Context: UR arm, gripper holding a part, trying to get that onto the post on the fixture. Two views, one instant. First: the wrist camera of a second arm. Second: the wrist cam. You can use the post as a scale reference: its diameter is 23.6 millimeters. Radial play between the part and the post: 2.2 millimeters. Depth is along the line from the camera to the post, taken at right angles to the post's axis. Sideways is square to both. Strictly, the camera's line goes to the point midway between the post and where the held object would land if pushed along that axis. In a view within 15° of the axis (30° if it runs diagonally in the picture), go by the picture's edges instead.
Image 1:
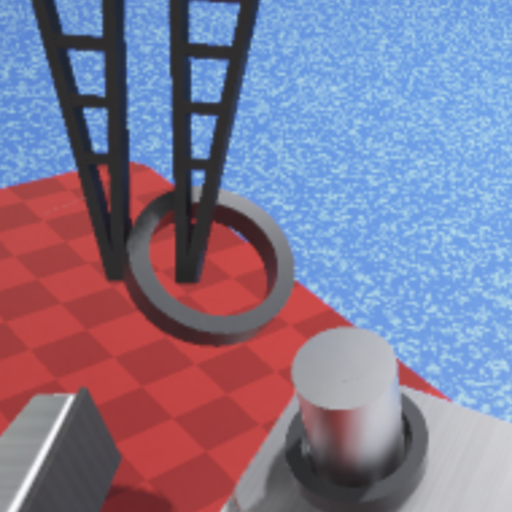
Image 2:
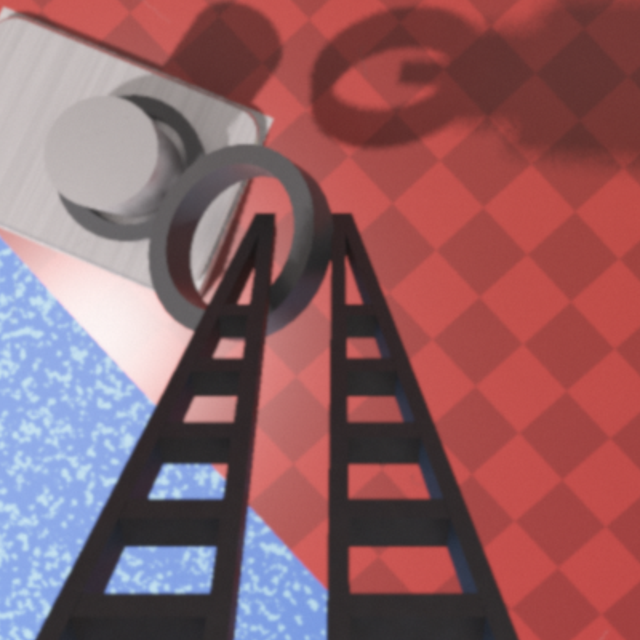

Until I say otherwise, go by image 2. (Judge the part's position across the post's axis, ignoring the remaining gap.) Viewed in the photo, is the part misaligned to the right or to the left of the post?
Right
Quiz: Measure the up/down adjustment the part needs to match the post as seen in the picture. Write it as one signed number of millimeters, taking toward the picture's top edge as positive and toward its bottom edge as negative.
+19.6 mm
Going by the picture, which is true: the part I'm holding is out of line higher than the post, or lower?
lower
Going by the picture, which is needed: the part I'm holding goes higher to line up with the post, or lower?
higher
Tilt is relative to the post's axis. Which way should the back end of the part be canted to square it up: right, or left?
It should be canted right.
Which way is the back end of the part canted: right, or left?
It's canted left.
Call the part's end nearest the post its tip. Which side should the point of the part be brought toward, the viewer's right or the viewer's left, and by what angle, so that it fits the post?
The viewer's left, 28°
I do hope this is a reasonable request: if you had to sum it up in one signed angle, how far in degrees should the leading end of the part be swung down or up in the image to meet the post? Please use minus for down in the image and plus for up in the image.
+12°
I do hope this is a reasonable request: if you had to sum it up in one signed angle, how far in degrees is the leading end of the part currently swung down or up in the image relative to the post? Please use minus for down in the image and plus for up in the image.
-12°
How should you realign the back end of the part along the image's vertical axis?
Tilt it down
